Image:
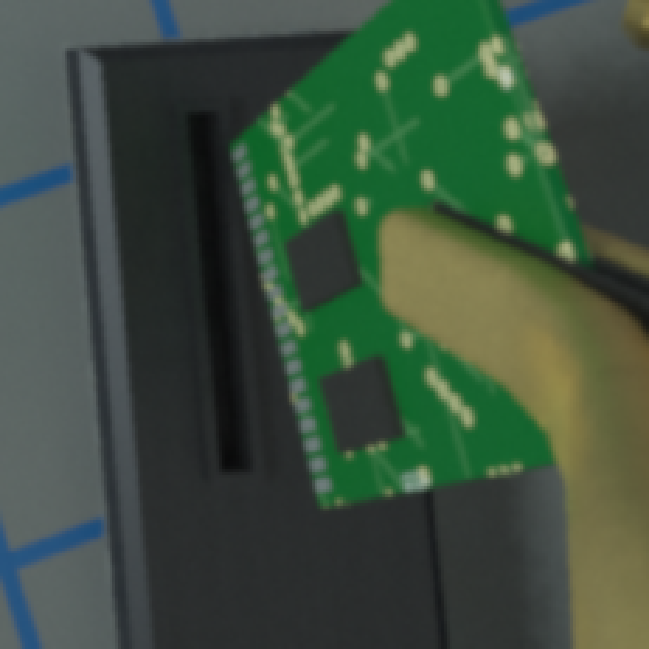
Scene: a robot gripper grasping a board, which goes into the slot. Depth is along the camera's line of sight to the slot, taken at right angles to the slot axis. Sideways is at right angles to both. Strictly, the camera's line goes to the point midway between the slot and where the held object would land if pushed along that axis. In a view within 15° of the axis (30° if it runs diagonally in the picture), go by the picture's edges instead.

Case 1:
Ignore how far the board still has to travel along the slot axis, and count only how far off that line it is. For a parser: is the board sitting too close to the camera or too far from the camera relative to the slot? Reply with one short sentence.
It is too far from the camera.
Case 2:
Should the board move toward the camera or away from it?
toward
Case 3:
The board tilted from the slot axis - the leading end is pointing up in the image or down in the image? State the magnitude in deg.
Down, 19 degrees
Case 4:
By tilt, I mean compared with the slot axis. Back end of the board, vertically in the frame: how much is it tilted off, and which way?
19°, up
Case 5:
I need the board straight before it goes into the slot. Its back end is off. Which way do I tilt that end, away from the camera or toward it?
Away from the camera.
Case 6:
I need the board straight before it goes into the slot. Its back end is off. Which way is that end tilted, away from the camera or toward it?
Toward the camera.
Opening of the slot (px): [219, 290]
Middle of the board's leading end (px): [279, 316]
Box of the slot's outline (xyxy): [186, 110, 253, 473]
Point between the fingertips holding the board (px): [451, 253]
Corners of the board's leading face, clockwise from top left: [230, 147], [244, 146], [334, 505], [319, 505]
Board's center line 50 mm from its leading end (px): [517, 188]
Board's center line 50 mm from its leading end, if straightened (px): [567, 441]
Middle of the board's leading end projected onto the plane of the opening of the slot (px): [250, 303]
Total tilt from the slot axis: 22 degrees
